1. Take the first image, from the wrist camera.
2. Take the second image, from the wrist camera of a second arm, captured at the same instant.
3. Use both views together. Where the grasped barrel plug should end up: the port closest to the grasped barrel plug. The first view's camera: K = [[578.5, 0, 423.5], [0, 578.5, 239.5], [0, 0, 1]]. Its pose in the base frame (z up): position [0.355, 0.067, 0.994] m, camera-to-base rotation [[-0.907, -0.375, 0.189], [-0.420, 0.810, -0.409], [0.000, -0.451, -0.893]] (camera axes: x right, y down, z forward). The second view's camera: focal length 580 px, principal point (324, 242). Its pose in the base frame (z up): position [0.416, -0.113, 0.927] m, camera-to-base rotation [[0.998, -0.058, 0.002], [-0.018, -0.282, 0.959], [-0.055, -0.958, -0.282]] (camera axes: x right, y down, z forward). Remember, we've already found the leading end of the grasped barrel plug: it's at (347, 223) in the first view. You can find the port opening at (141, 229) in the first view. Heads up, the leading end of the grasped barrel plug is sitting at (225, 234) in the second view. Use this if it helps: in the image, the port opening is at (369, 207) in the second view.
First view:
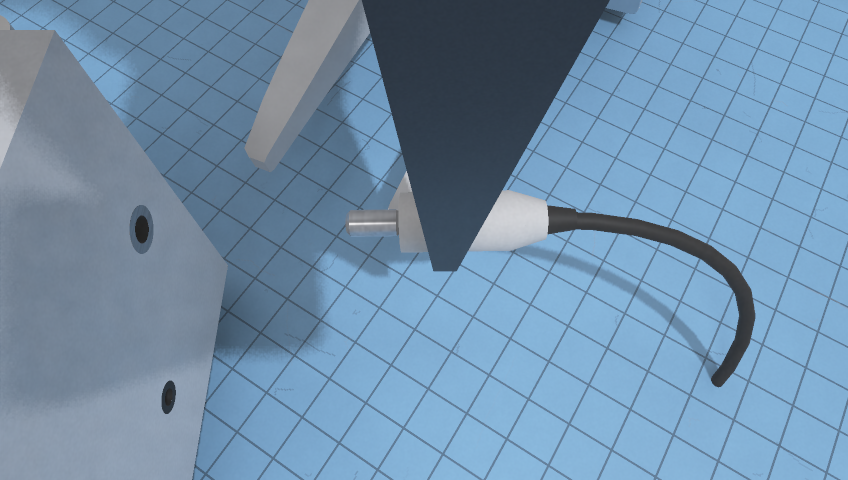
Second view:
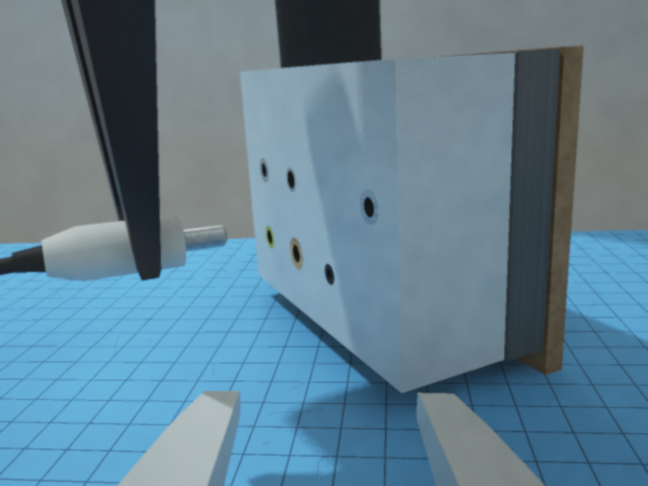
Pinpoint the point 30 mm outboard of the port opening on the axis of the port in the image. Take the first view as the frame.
(290, 229)
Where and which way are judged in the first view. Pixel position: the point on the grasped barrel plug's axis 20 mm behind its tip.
(445, 221)
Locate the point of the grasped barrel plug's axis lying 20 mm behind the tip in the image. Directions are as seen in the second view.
(140, 246)
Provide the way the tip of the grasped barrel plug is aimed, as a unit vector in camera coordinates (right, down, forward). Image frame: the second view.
[0.90, -0.13, 0.41]
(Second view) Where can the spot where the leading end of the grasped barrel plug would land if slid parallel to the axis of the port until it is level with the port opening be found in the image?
(372, 209)
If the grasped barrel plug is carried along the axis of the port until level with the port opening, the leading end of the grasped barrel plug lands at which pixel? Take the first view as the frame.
(144, 223)
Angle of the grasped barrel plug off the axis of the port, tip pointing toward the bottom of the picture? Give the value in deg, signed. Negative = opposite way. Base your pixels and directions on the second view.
2
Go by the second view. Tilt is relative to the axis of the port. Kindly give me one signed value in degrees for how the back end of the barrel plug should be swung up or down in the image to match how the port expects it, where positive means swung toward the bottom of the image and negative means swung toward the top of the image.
+2°
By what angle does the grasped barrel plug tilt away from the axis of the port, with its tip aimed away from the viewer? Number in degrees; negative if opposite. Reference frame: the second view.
1
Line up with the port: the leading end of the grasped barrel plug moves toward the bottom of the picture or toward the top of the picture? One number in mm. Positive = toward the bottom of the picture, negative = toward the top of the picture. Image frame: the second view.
-1
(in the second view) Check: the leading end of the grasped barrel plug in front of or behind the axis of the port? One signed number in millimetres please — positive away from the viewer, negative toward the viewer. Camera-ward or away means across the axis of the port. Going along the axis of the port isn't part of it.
-1
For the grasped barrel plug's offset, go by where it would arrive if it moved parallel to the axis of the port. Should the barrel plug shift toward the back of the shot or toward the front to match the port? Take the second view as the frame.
Toward the back
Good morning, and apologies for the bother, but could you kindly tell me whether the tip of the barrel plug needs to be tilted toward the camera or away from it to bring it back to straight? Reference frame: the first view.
Toward
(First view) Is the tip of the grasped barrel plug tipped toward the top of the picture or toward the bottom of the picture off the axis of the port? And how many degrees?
down, 1°
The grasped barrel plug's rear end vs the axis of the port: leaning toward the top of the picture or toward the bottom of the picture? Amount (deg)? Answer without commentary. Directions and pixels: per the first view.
up, 1°
